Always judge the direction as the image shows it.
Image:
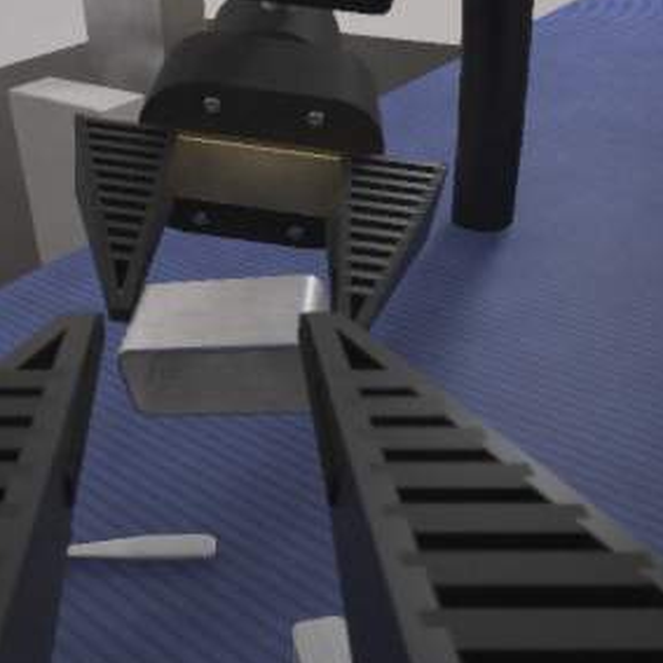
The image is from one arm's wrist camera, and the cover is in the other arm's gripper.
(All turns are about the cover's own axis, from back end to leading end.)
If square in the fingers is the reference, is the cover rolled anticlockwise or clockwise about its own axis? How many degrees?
17° anticlockwise
